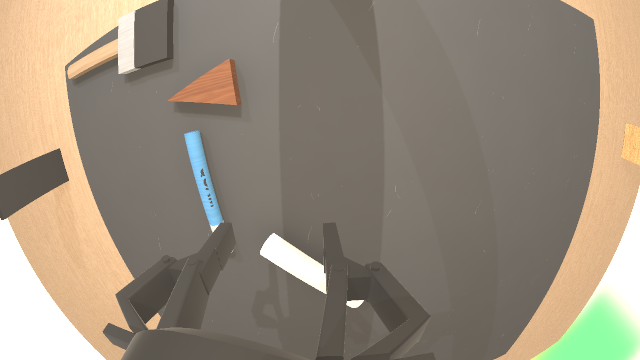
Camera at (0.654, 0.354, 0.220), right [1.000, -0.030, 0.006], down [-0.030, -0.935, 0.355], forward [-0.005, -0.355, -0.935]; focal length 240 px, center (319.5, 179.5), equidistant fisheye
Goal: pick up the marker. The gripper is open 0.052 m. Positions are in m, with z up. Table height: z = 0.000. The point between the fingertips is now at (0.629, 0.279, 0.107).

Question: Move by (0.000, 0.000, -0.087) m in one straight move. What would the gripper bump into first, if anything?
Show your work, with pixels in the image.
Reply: Path of the gripper's tip: (276, 234) to (292, 179)
Height above the table: 0.107 m to 0.021 m
Nothing is in the way.
Answer: Nothing
